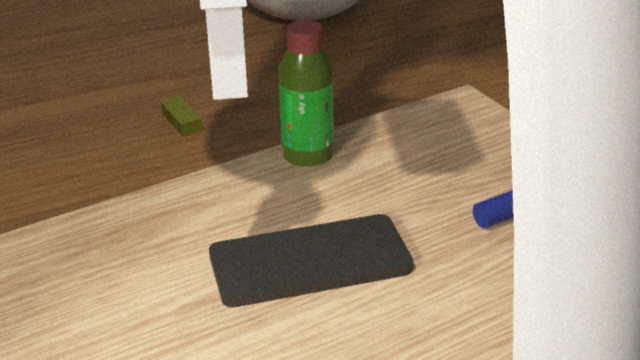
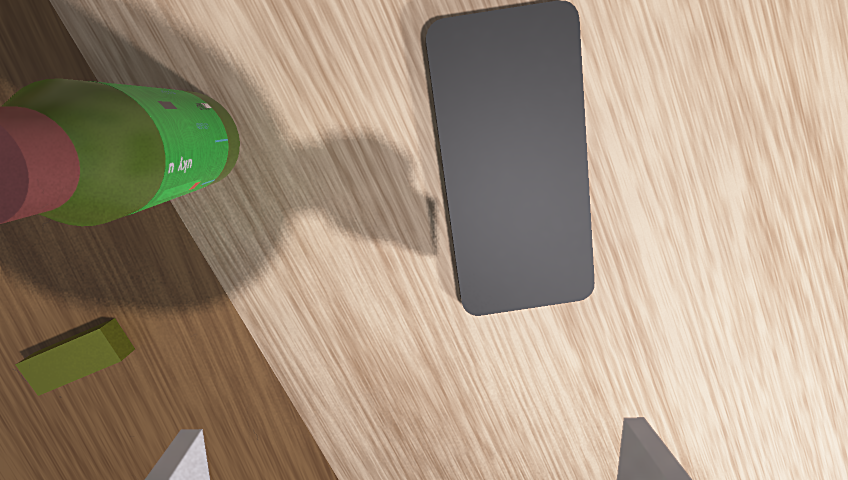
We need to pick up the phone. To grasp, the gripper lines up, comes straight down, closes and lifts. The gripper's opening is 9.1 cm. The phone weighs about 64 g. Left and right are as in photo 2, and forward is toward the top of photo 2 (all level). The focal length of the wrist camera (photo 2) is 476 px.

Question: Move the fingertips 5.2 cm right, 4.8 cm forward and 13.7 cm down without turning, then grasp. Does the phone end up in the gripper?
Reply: Yes.

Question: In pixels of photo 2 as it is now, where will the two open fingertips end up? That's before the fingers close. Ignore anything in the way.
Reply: (425, 173) and (614, 171)

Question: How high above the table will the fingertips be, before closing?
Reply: 0.5 cm
